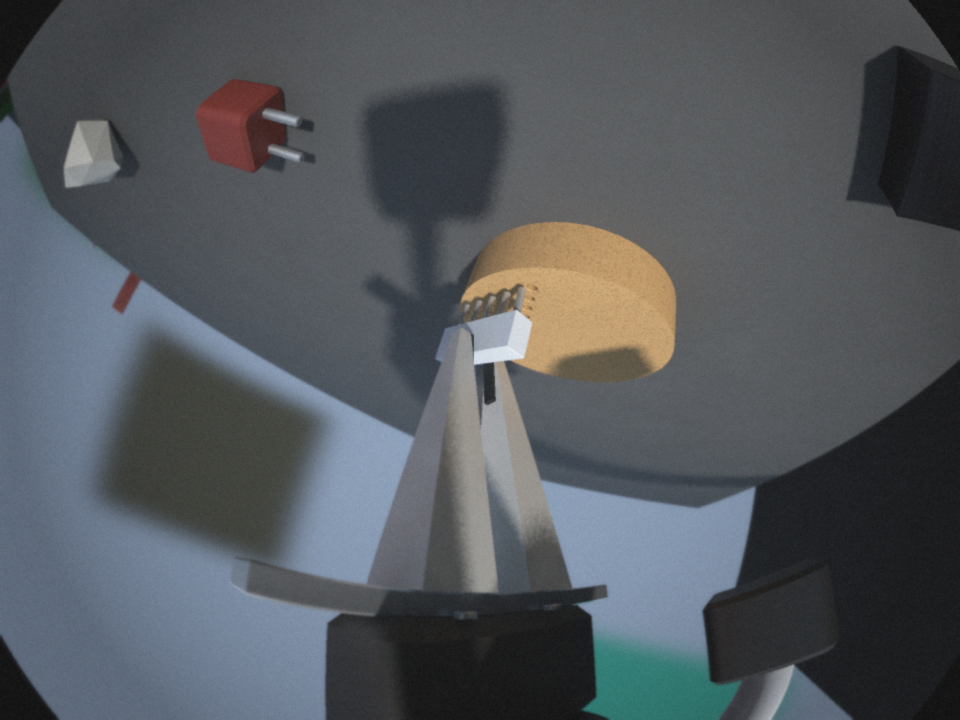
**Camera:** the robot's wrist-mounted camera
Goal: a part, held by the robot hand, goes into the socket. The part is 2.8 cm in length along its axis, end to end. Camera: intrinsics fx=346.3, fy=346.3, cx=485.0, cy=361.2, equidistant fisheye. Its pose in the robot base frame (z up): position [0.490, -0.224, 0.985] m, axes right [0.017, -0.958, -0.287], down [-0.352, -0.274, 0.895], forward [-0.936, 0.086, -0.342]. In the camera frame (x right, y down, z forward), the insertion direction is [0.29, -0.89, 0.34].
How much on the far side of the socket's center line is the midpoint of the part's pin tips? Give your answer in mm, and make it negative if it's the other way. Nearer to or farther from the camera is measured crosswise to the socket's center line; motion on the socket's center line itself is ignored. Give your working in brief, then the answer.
Leading end at (493, 298), socket at (526, 308)
Gap along the axis ≈ 3.7 mm
Pushed straight in, it lands at (495, 290)
Its miss has a component of 7.3 px nearer to the camera
Scale that way ≈ 1.21 px/mm
Offset = 7.3 / 1.21 = 6.0 mm
Final answer: -6.0

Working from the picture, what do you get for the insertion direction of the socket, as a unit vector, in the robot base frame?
[0.00, 0.00, -1.00]

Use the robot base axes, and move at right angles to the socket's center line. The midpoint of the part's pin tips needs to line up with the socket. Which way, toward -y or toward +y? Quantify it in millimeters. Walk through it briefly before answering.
Move to the right ≈ 14.9 mm, along [-0.07, -1.00, 0.00]
Move further from the camera ≈ 6.0 mm, along [-1.00, 0.07, 0.00]
y: 14.9 × -1.0 + 6.0 × 0.07 = -14.5 mm
Final answer: -y, 14.5 mm

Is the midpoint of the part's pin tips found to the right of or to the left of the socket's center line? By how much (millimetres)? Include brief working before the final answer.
Leading end at (493, 298), socket at (526, 308)
Gap along the axis ≈ 3.7 mm
Pushed straight in, it lands at (495, 290)
Its miss has a component of 35.2 px to the left
Scale that way ≈ 2.37 px/mm
Offset = 35.2 / 2.37 = 14.9 mm
Final answer: Left, 14.9 mm

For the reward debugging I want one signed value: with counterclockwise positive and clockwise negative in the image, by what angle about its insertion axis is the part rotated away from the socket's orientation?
-44°

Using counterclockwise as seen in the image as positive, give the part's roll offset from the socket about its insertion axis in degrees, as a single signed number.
-44

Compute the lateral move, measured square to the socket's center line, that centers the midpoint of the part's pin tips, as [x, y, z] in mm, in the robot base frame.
[-7.0, -14.4, 0.0]

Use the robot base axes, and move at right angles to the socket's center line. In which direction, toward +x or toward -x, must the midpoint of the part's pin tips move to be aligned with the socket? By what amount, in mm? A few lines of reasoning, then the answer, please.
Move to the right ≈ 14.9 mm, along [-0.07, -1.00, 0.00]
Move further from the camera ≈ 6.0 mm, along [-1.00, 0.07, 0.00]
x: 14.9 × -0.07 + 6.0 × -1.0 = -7.0 mm
Final answer: -x, 7.0 mm
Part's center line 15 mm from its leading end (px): (483, 329)
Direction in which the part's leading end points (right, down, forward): [0.25, -0.90, 0.35]
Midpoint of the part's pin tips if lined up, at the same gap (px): (524, 315)
